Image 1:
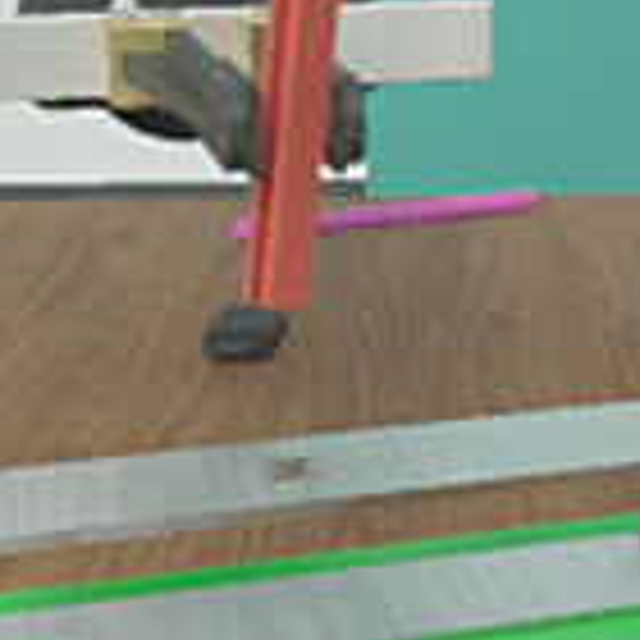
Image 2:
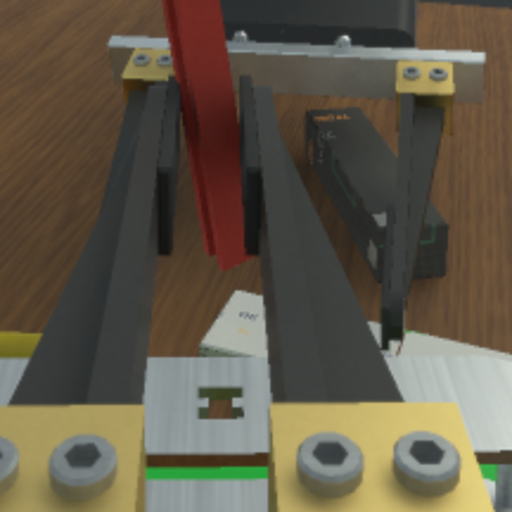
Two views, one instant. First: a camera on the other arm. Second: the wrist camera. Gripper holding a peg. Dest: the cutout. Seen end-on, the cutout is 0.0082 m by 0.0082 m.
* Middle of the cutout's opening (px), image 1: [293, 468]
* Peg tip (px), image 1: [275, 303]
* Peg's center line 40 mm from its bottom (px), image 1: [302, 27]
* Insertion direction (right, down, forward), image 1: [0.01, 0.91, 0.40]
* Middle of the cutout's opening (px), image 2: [220, 402]
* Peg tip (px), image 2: [232, 254]
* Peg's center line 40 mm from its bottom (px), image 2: [197, 44]
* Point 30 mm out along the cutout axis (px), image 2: [222, 248]
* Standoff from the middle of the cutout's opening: 0.0283 m
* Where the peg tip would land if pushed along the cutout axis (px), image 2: [230, 397]
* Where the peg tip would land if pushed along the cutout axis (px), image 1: [283, 472]
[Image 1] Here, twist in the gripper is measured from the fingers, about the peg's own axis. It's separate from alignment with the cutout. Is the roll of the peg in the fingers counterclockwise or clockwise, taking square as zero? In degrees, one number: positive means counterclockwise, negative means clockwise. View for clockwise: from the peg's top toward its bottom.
+27.6
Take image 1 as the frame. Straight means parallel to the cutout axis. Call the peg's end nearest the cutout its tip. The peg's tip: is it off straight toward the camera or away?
Toward, by 5.0°.
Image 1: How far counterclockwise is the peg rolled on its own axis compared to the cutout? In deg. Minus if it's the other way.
+27.3
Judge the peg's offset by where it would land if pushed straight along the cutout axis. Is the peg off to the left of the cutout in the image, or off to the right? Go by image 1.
It's off to the left.
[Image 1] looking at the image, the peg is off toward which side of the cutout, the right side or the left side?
the left side
